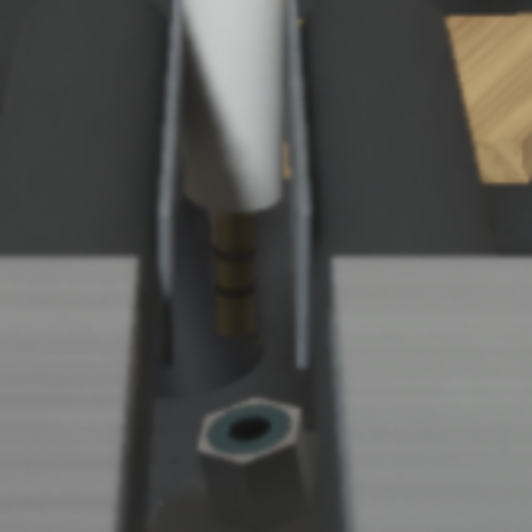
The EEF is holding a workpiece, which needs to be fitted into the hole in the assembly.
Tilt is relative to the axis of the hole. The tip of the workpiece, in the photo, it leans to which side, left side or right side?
left

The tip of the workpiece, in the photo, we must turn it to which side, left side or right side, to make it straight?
right

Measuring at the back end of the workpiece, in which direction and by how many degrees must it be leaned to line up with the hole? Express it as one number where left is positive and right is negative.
+10.2°

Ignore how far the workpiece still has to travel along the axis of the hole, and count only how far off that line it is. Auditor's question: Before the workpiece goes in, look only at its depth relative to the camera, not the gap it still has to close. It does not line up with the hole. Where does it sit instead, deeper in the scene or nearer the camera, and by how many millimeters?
Deeper in the scene, 2.9 mm
